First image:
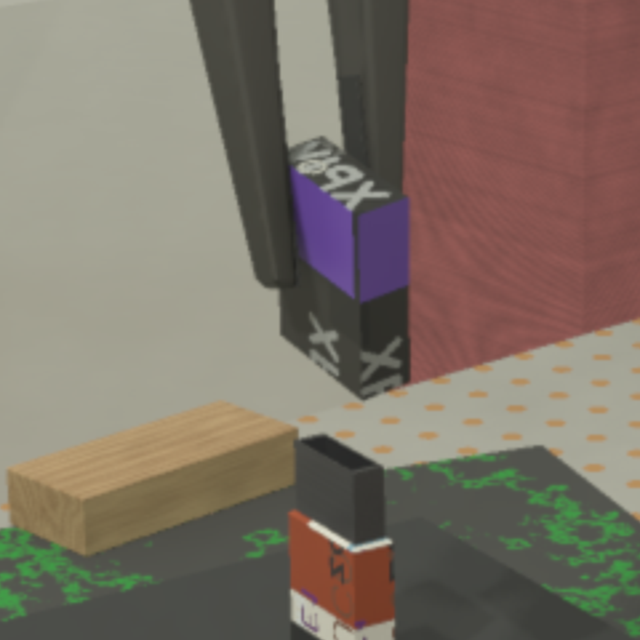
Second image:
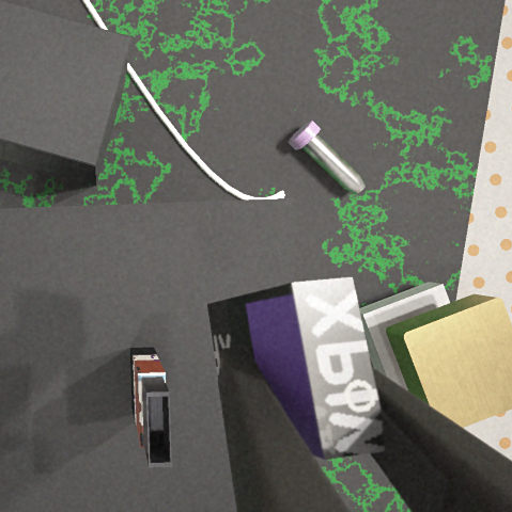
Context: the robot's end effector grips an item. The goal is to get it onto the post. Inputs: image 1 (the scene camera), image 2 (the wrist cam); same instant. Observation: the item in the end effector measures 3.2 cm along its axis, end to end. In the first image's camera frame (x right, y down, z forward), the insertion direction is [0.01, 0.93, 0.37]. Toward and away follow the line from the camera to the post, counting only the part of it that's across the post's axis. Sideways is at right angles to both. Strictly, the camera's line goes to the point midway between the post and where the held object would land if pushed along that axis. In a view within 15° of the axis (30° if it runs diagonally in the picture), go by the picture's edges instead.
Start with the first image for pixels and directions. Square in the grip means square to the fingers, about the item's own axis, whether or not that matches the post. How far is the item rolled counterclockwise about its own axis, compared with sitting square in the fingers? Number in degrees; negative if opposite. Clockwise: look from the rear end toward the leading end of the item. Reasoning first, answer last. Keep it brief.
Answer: Across its leading end, its midline runs from (320, 369) to (368, 350)
Square in the fingers, that would run from (318, 367) to (370, 352)
So it's rolled about 8° counterclockwise
Answer: +8
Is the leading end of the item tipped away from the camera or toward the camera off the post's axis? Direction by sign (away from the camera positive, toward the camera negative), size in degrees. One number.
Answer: +15
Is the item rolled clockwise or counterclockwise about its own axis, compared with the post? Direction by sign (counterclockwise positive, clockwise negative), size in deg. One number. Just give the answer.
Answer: +3
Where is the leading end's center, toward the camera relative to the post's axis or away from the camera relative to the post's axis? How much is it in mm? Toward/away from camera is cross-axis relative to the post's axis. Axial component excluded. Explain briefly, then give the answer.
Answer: The first image: leading end at (344, 360), post at (338, 452)
The second image: leading end at (236, 358), post at (159, 429)
Let g be the gap along the axis, d the offset away from the first image's camera, and s the offset to the right in the first image
s ≈ 1.4 mm
In the first image it looks 14.1 mm out along the axis: 0.94 g + 0.35 d = 14.1
In the second image it looks 18.7 mm across the axis (right is positive): -0.72 d - 0.7 s = 18.7
Solving: g = 25.2 mm, d = -27.3 mm
Answer: toward, 27.3 mm
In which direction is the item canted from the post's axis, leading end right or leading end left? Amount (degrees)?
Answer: 0°
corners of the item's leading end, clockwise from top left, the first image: (280, 337), (328, 318), (410, 383), (362, 403)
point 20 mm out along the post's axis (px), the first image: (335, 336)
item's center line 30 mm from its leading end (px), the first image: (340, 189)
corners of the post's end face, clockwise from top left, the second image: (146, 392), (169, 391), (171, 466), (148, 467)
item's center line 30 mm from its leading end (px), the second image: (327, 363)
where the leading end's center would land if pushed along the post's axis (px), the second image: (206, 331)
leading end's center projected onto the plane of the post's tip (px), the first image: (348, 514)
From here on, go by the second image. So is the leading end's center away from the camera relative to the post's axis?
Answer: no
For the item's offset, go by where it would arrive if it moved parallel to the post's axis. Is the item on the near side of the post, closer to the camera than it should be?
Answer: Yes
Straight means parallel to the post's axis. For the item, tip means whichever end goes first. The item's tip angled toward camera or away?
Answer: away
